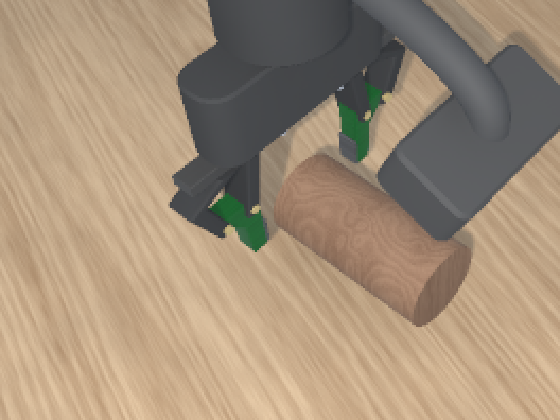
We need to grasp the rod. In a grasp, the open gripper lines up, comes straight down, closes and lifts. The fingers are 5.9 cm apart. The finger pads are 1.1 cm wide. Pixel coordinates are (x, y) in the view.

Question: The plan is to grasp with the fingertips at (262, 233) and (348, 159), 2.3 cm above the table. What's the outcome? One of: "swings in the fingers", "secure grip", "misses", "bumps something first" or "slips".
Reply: secure grip
